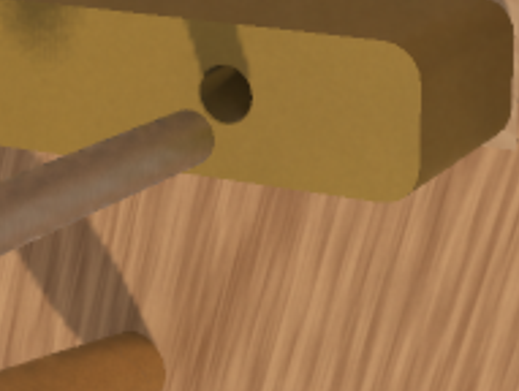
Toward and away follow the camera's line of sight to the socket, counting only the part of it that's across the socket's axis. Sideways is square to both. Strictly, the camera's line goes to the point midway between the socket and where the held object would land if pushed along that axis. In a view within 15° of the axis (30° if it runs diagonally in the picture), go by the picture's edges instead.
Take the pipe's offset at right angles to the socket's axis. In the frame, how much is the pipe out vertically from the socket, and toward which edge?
3.4 mm, toward the bottom edge
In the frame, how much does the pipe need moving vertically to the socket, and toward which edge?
3.4 mm, toward the top edge
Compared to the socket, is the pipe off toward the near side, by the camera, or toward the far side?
Toward the near side, 0.9 mm.
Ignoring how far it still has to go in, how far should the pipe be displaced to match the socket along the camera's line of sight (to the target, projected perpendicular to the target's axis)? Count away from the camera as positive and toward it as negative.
+0.9 mm
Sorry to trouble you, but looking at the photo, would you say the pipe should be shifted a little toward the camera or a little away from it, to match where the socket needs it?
away
